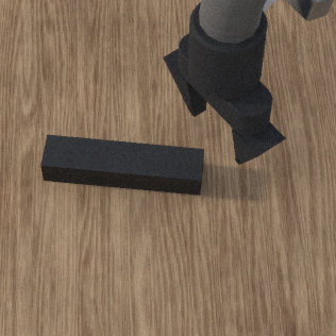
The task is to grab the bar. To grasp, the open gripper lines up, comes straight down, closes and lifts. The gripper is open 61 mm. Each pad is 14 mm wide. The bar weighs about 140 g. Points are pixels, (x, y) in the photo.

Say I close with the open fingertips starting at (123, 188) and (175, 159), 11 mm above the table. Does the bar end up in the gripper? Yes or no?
No
